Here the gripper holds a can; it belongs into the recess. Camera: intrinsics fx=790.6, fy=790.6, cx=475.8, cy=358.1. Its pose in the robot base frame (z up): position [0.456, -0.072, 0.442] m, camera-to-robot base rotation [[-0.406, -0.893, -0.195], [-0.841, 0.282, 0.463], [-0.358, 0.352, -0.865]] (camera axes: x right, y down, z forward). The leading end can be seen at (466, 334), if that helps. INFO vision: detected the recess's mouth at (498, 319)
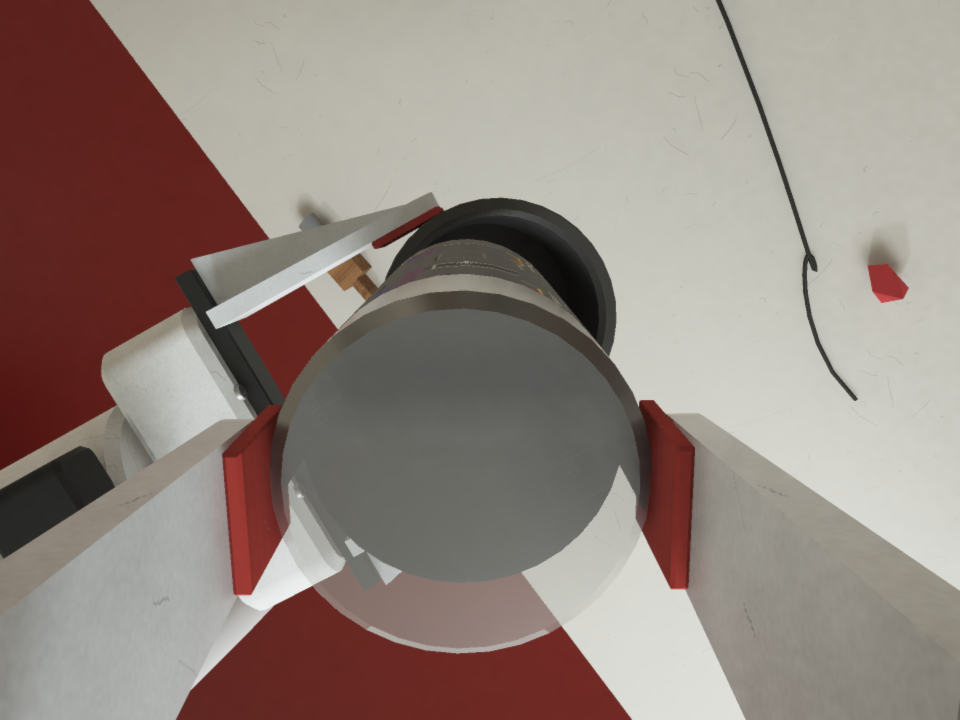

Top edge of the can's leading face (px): (466, 246)
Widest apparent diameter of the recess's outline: 205 px
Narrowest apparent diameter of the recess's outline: 202 px
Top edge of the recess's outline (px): (499, 215)
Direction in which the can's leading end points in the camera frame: [-0.01, -0.21, 0.98]
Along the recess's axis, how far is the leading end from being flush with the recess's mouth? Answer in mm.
Hard to tell when looking along the axis: about 0 to 21 mm. A look from the side would help.
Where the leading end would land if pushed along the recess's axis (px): (464, 329)
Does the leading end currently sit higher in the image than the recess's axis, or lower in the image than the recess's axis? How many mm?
Lower, 3 mm
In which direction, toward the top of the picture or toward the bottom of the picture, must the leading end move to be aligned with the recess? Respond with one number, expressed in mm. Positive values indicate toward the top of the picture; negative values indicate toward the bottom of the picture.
3
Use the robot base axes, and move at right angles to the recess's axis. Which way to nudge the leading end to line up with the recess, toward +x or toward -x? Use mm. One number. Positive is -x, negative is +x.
1
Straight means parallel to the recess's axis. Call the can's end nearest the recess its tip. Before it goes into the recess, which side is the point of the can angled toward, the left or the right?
It's angled toward the right.
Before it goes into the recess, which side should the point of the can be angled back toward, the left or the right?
It should be angled back toward the left.
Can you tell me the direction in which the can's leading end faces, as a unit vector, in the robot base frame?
[0.00, 0.40, -0.92]
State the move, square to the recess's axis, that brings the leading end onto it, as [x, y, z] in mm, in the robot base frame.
[-1.3, -8.9, -4.7]
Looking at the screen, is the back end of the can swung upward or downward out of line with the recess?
downward
